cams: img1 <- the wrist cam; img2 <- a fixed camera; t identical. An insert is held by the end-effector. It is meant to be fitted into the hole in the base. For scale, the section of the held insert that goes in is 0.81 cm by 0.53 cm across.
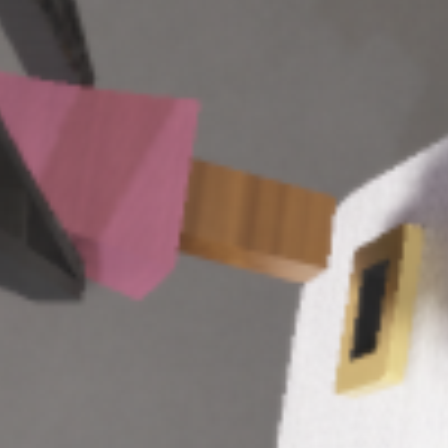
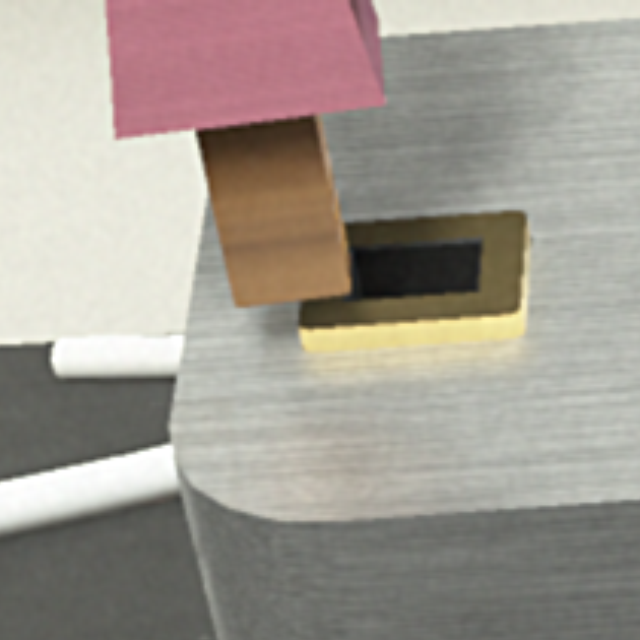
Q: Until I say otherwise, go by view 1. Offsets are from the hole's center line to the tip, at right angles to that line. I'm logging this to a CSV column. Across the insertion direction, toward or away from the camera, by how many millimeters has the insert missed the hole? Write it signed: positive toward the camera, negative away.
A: -8

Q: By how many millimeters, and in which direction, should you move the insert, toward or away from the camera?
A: 8 mm toward the camera

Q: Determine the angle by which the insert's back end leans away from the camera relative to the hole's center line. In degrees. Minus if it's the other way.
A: 0.0

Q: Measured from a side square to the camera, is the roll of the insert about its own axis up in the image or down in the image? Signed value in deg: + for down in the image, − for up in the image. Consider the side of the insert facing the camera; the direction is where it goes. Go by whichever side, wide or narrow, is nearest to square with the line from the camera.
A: -23.4

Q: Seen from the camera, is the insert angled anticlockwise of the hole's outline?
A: Yes

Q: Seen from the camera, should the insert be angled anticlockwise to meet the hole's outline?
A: No
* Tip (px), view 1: (323, 241)
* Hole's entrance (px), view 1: (369, 310)
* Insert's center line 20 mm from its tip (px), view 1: (140, 193)
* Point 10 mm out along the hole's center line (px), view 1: (277, 287)
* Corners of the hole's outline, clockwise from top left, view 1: (362, 272), (388, 260), (375, 349), (350, 359)
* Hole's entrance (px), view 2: (414, 269)
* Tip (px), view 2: (292, 280)
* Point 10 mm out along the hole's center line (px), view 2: (392, 153)
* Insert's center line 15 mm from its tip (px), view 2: (253, 101)
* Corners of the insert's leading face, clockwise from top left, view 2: (237, 267), (346, 253), (348, 293), (238, 308)
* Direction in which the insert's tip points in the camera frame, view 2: [0.04, 0.73, 0.68]
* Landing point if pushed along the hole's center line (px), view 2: (302, 324)
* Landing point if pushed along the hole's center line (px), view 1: (356, 249)
